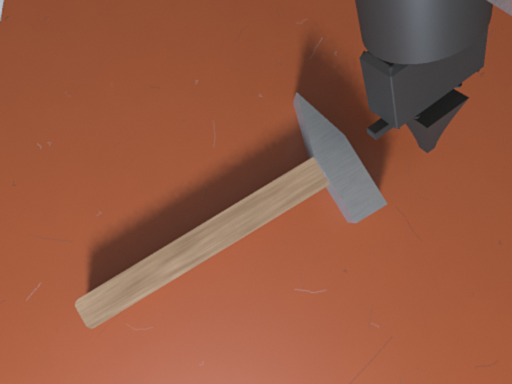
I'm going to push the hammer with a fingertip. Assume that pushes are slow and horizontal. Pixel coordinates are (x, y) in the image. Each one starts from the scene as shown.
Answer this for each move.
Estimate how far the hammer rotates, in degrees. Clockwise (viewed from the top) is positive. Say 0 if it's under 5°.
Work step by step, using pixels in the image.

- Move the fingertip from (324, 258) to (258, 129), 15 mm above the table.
Center of mass: (322, 175)
Looking along the push, its line passes 28 mm left of the center of mass.
Pushing on the left turns it clockwise.
Answer: 66

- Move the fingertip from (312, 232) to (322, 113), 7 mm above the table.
Center of mass: (322, 175)
Looking along the push, its line passes 3 mm left of the center of mass.
The fingertip meets that side 36° from head-on, so it slides along it, and the force ends up left of the center of mass.
That turns it clockwise.
Answer: 83

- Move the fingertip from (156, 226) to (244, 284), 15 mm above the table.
Center of mass: (322, 175)
Looking along the push, its line passes 103 mm right of the center of mass.
Pushing on the right turns it counterclockwise.
Answer: -30
